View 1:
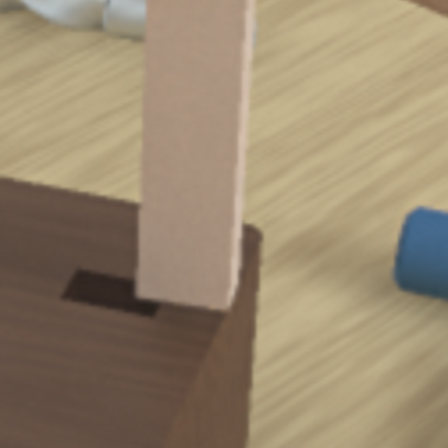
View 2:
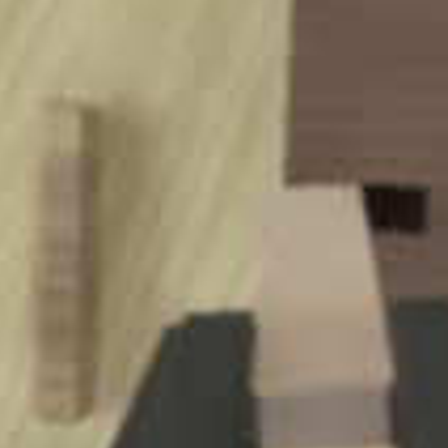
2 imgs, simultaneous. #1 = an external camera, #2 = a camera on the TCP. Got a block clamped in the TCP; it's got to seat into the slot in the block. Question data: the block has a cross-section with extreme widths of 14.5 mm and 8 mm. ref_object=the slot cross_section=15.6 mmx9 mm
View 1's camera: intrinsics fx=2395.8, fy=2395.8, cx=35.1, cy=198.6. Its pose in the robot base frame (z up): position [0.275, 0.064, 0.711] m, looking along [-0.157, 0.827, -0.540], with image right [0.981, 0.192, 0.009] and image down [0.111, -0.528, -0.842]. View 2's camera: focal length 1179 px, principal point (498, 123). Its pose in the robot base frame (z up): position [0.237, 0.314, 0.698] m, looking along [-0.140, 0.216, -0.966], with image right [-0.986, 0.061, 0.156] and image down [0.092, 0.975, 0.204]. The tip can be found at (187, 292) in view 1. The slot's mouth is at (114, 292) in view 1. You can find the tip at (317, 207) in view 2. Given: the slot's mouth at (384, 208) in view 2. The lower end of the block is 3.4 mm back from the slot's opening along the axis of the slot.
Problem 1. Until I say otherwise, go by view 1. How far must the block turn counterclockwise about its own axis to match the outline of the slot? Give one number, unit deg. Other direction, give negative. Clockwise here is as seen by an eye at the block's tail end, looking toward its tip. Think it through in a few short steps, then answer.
Across its tip, its midline runs from (147, 286) to (228, 298)
Matched to the slot, that would run from (148, 284) to (227, 300)
So it's rolled about 5° counterclockwise
Answer: -5
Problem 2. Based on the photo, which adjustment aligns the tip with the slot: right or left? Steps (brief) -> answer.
Tip at (187, 292), slot at (114, 292)
Gap along the axis ≈ 3.4 mm
Pushed straight in, it lands at (186, 310)
Its miss has a component of 72.5 px right
Scale that way ≈ 6.34 px/mm
Offset = 72.5 / 6.34 = 11.4 mm
Answer: left
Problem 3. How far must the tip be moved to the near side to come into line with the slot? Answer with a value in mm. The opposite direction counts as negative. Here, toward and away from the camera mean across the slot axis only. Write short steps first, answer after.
View 1: tip at (187, 292), slot at (114, 292)
View 2: tip at (317, 207), slot at (384, 208)
Let g be the gap along the axis, d the offset away from view 1's camera, and s the offset to the right in view 1
s ≈ 11.4 mm
In view 1 it looks 0.4 mm out along the axis: 0.82 g + 0.57 d - 0.01 s = 0.4
In view 2 it looks -2.9 mm out along the axis: 0.28 g + 0.96 d - 0.01 s = -2.9
Solving: g = 3.3 mm, d = -3.9 mm
Answer: -3.9
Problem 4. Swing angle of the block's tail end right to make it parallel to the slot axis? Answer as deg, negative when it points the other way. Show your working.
Tip at (187, 292)
50 mm back along its center line: (200, 13)
If it were straight, that would be at (202, 9)
The difference has a component of 2.3 px left
At about 6.92 px/mm, that's 2.3 / 6.92 = 0.3 mm
Its tail end leans asin(0.3 / 50) = 0° that way
Answer: 0
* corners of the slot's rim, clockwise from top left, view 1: (77, 268), (170, 287), (153, 318), (59, 298)
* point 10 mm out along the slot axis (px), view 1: (116, 240)
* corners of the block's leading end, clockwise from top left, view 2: (278, 191), (353, 188), (354, 223), (280, 227)
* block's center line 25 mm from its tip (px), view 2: (318, 248)
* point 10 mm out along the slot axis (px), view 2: (388, 224)
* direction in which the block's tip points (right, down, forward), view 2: [-0.16, -0.18, 0.97]
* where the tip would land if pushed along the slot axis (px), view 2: (316, 202)
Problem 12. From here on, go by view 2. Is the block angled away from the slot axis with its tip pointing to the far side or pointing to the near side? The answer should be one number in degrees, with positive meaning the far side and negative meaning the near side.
1
